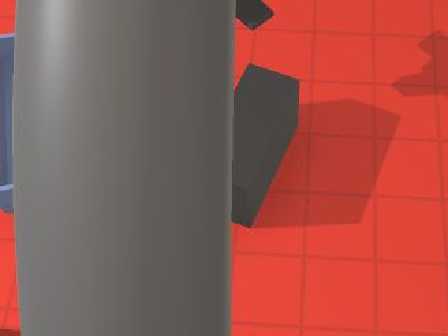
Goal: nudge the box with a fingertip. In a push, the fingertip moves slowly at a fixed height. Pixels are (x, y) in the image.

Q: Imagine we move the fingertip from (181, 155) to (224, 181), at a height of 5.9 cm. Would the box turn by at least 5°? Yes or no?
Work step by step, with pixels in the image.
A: In the image, it goes mostly right.
The center of mass is at (249, 145). Projected to the push's height, it's at (248, 132).
The push's line passes below the center of mass.
Pushing right, below the center of mass, turns it counterclockwise.
Answer: Yes
